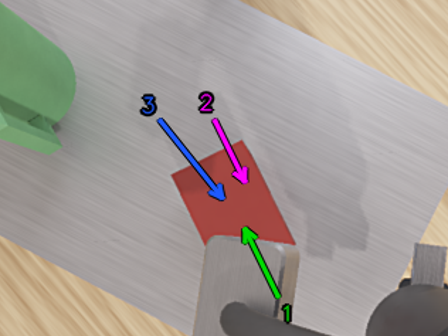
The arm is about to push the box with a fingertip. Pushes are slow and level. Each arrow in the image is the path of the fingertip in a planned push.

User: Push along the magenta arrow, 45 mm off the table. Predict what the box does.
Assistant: It slides, and turns clockwise by about 25° (seen from above).
